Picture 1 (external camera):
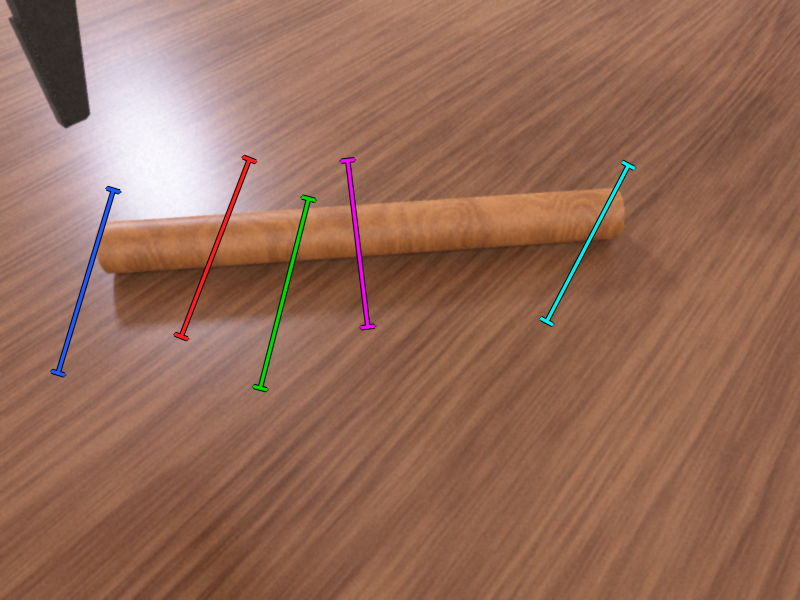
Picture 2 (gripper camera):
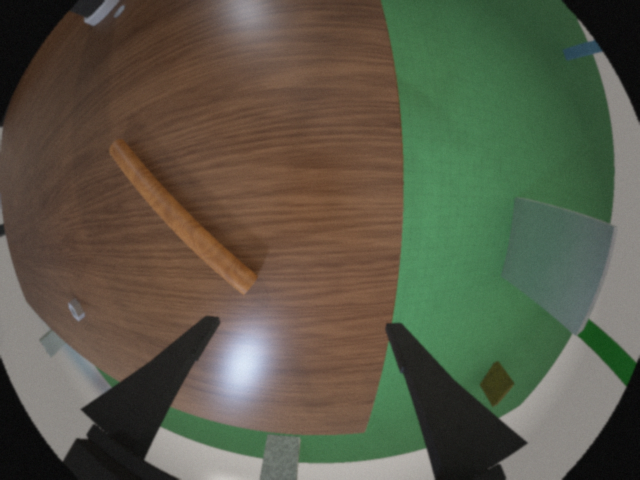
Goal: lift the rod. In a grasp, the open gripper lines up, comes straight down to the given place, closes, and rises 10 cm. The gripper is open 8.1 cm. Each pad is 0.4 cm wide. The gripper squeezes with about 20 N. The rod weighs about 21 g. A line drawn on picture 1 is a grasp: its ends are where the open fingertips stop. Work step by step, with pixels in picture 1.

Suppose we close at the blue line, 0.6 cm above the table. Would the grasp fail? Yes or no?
Open fingertips: [113, 190] and [58, 373]
Way in: clear.
Between the pads: nothing. They close 0.2 cm to the side of it.
Answer: Yes
